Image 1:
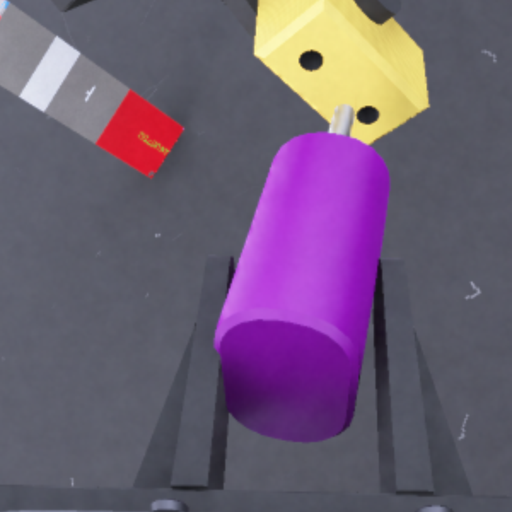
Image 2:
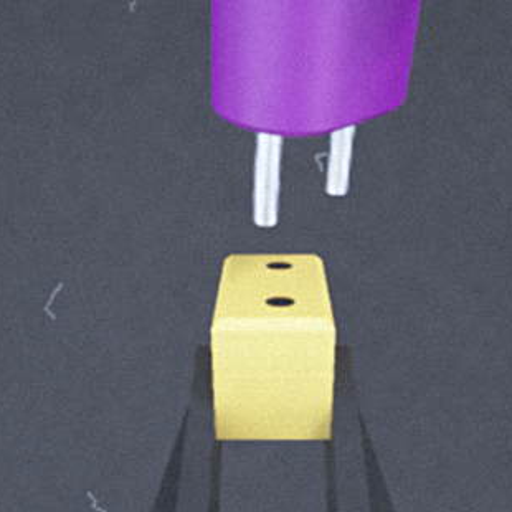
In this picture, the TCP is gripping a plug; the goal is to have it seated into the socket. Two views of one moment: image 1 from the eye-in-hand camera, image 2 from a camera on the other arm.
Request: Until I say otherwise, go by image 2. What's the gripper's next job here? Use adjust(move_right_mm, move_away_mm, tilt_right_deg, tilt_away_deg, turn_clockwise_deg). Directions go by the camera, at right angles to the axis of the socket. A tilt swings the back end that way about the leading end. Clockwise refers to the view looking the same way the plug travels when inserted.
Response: adjust(-3.8, -5.2, -3, 11, -42)
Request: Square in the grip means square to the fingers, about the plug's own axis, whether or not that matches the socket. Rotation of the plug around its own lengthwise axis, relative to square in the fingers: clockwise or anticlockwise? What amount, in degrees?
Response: 0°
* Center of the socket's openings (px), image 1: [340, 88]
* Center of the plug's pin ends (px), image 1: [342, 150]
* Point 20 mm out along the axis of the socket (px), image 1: [341, 153]
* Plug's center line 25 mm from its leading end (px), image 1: [323, 228]
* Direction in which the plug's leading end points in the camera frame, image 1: [0.20, -0.74, 0.64]
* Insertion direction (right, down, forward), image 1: [0.03, -0.82, 0.57]
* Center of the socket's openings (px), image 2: [279, 282]
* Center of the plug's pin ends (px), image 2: [302, 206]
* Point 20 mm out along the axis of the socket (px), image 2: [280, 166]
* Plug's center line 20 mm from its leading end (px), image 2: [311, 88]
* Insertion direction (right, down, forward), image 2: [0.00, 0.88, 0.47]
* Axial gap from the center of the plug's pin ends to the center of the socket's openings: 12.3 mm
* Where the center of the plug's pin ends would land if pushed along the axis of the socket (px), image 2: [300, 273]
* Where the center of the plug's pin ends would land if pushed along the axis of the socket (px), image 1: [341, 112]
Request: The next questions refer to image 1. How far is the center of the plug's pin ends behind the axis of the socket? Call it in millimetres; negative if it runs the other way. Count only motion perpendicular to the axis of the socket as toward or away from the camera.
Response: 6.4
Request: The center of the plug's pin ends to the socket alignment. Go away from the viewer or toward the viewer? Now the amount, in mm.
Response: 6.4 mm toward
